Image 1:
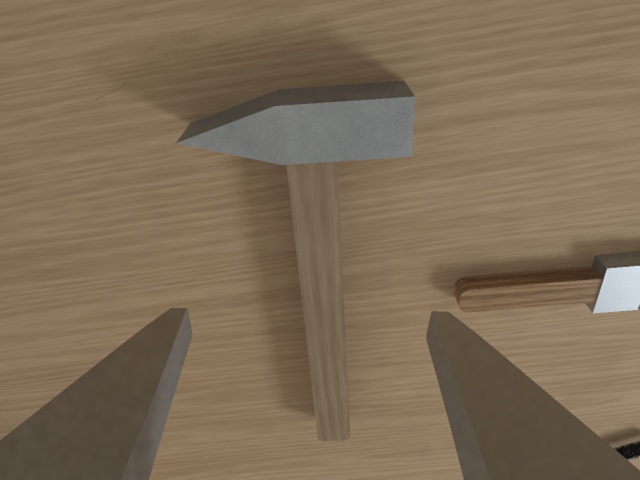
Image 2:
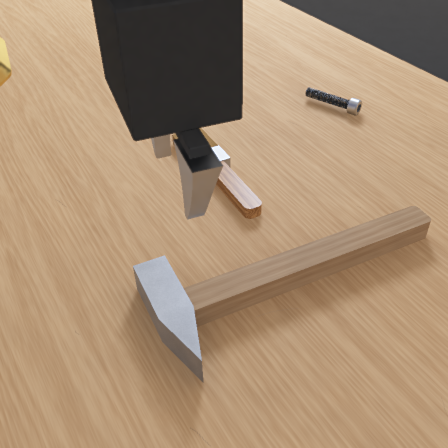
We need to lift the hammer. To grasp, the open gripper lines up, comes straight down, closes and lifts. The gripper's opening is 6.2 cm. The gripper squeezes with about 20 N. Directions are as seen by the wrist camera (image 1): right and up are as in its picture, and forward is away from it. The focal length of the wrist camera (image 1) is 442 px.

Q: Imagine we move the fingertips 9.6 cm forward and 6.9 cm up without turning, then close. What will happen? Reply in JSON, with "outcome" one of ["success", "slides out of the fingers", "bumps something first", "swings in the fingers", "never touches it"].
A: {"outcome": "bumps something first"}
